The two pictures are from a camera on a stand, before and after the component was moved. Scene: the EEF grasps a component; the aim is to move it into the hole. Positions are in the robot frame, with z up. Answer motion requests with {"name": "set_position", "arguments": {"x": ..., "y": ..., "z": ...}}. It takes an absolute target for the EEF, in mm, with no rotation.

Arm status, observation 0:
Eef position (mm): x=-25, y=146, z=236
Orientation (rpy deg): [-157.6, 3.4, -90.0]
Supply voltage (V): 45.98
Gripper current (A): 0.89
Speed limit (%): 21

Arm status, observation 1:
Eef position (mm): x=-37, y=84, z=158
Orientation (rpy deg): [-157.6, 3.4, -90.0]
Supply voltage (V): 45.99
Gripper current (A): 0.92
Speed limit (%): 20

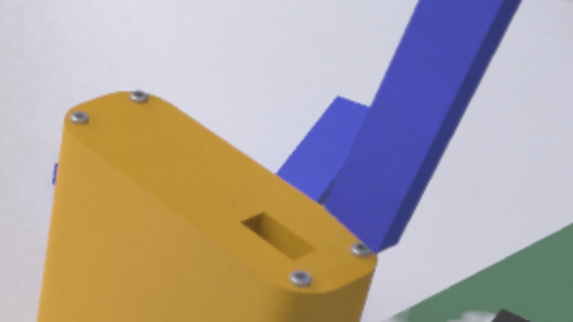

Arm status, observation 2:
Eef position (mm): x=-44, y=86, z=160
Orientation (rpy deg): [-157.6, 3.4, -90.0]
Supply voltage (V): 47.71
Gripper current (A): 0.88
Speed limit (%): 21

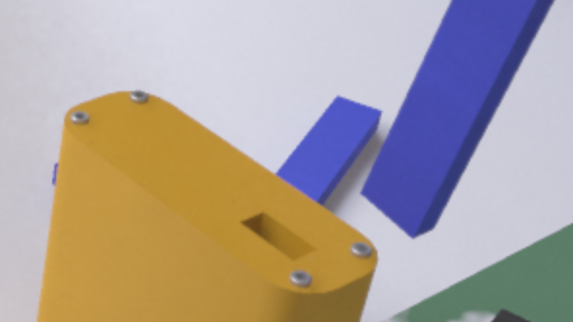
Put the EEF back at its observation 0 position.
{"name": "set_position", "arguments": {"x": -25, "y": 146, "z": 236}}
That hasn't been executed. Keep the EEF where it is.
{"name": "set_position", "arguments": {"x": -44, "y": 86, "z": 160}}
